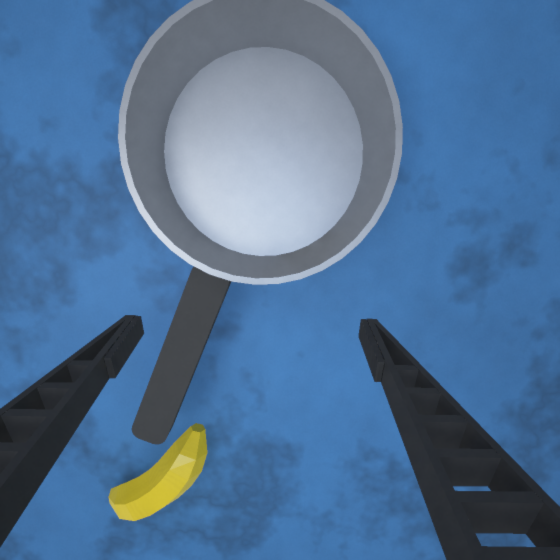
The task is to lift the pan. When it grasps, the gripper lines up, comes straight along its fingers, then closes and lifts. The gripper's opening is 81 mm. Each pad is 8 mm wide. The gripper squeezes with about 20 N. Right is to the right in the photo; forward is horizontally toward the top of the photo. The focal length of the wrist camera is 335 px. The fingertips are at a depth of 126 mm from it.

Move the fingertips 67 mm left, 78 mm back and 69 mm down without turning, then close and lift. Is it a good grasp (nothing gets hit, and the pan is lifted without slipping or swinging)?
No

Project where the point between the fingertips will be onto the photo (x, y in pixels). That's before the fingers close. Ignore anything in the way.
(155, 410)

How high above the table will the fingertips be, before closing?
26 mm
